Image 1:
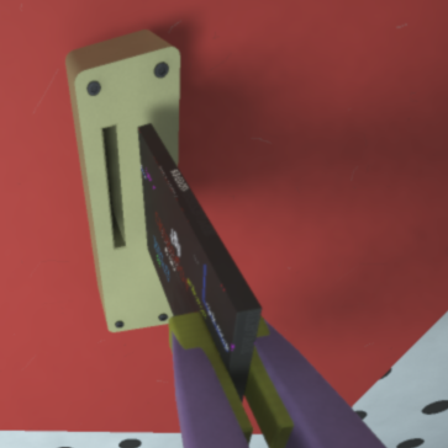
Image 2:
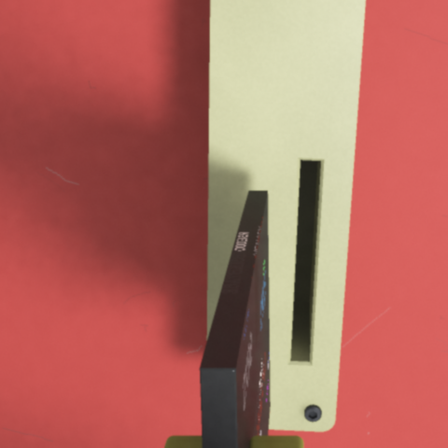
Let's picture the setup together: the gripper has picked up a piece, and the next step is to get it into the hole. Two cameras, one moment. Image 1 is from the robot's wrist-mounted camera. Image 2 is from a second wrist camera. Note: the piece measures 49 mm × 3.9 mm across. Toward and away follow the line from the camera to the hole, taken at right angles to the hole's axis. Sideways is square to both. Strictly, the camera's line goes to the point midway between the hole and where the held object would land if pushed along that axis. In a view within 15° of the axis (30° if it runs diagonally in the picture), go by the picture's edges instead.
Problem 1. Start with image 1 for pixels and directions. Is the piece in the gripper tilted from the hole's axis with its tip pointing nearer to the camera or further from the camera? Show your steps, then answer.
If it were straight, the piece would be seen about 32° from end-on
It's seen about 36° from end-on
Its back end leans 36 - 32 = 4° further from the camera, so its tip points nearer to the camera
Final answer: nearer

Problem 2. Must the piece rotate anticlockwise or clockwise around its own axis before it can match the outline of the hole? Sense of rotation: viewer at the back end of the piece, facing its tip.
clockwise

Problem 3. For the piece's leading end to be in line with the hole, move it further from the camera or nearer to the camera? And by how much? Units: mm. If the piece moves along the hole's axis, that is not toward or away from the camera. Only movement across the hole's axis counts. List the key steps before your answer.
Image 1: tip at (148,193), hole at (115,194)
Image 2: tip at (260,301), hole at (305,266)
Let g be the gap along the axis, d the offset away from image 1's camera, and s the offset to the right in image 1
s ≈ 10.0 mm
In image 1 it looks 4.4 mm out along the axis: 0.5 g + 0.86 d - 0.05 s = 4.4
In image 2 it looks 7.5 mm out along the axis: 0.43 g - 0.87 d + 0.24 s = 7.5
Solving: g = 10.7 mm, d = -0.6 mm
Final answer: further, 0.6 mm
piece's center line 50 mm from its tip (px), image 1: (197,300)
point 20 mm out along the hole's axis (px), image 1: (127,222)
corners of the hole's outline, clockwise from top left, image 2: (300,160), (321,161), (309,363), (290,362)
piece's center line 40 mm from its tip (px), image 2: (245,402)
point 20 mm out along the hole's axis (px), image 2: (304,310)
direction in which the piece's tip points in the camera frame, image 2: [0.00, -0.23, 0.97]
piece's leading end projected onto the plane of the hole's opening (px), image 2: (263,279)
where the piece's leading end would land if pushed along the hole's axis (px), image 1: (141,179)
